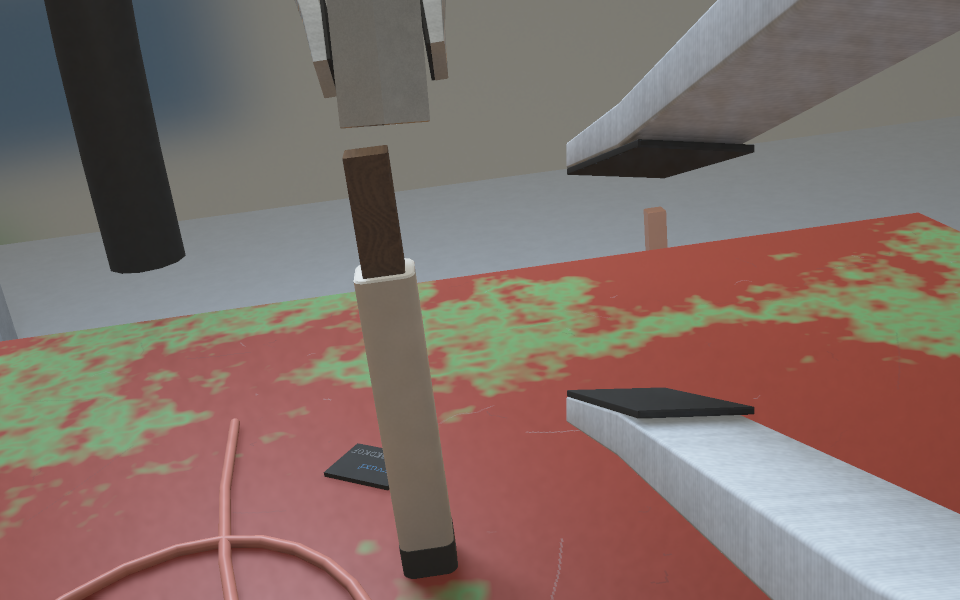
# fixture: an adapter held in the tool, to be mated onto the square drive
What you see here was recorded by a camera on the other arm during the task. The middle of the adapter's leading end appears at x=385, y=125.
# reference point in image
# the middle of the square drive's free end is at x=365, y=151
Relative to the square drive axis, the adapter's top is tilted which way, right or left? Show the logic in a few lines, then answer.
Lower end at x=385, y=125
30 mm back along its center line: x=375, y=19
If it were straight, that would be at x=370, y=19
The difference has a component of 5.9 px right
At about 3.49 px/mm, that's 5.9 / 3.49 = 1.7 mm
Its top leans asin(1.7 / 30) = 3° that way, so its lower end points left
Answer: Right

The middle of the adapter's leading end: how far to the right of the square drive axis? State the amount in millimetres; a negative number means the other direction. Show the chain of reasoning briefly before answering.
Lower end at x=385, y=125, square drive at x=365, y=151
Gap along the axis ≈ 5.0 mm
Pushed straight on, it lands at x=388, y=141
Its miss has a component of 24.3 px right
Scale that way ≈ 3.43 px/mm
Offset = 24.3 / 3.43 = 7.1 mm
Answer: +7.1

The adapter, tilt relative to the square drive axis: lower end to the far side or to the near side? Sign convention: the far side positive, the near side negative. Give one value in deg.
-9

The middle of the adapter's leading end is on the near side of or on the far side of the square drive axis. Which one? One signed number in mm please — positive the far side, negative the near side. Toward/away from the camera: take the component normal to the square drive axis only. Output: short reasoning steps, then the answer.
Lower end at x=385, y=125, square drive at x=365, y=151
Gap along the axis ≈ 5.0 mm
Pushed straight on, it lands at x=388, y=141
Its miss has a component of 6.7 px to the far side
Scale that way ≈ 0.63 px/mm
Offset = 6.7 / 0.63 = 10.6 mm
Answer: +10.6
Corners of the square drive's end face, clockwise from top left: x=344, y=150, x=387, y=144, x=387, y=153, x=342, y=158
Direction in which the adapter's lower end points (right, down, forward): [0.08, 0.98, 0.20]
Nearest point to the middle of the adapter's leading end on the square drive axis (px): x=362, y=134
